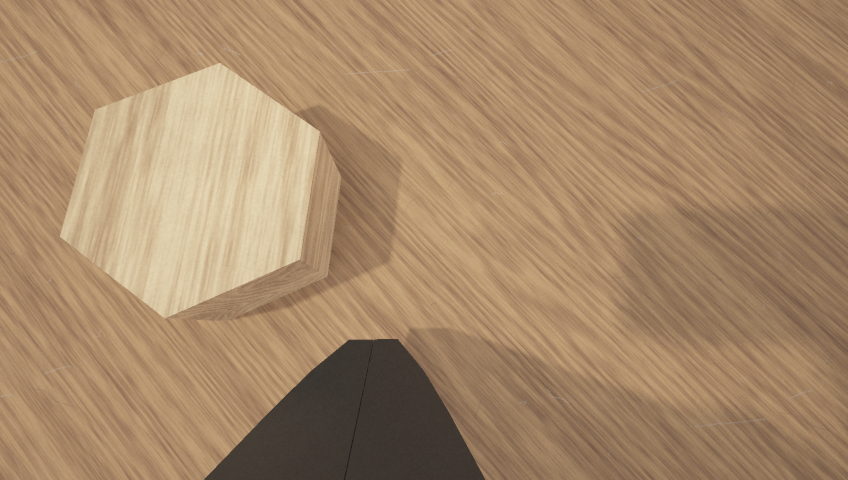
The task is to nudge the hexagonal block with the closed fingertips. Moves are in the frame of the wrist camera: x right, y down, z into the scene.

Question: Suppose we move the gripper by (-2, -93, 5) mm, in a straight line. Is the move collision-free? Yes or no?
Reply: Yes

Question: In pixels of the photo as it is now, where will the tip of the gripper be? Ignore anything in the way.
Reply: (368, 7)

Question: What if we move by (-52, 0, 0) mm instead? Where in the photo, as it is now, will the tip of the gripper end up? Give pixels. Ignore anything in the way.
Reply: (173, 358)

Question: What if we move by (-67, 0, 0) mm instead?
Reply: (115, 358)
